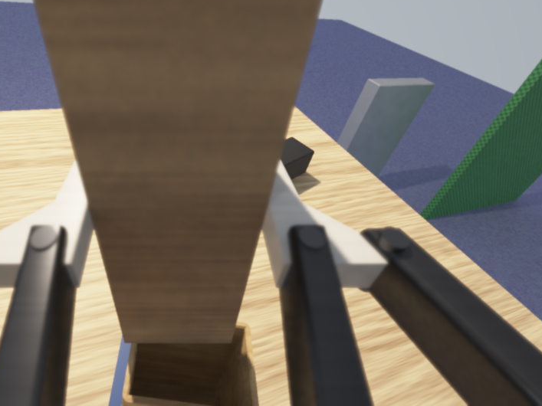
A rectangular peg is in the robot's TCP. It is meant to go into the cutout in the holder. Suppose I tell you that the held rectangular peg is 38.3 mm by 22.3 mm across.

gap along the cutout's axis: 0.0070 m
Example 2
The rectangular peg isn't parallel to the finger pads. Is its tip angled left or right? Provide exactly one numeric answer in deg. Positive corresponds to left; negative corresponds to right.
0
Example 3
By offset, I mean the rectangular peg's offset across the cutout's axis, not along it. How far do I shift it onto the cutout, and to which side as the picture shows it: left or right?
10.0 mm to the right
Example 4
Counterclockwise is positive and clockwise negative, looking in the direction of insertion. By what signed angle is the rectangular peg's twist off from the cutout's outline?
+4°
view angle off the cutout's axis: 23 deg
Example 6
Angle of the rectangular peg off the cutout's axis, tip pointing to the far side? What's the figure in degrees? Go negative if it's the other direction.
7
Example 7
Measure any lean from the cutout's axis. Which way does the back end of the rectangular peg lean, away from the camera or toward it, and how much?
Toward the camera, 7 degrees.
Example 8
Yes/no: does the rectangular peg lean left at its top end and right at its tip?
yes
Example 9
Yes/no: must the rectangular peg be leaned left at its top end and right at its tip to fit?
no
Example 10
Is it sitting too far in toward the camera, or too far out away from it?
Too far out away from it
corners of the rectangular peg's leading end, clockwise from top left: [134, 286], [221, 286], [227, 340], [128, 340]
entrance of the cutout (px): [192, 357]
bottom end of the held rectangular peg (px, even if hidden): [177, 311]
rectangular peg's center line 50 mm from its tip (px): [177, 236]
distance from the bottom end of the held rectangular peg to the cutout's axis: 0.0143 m
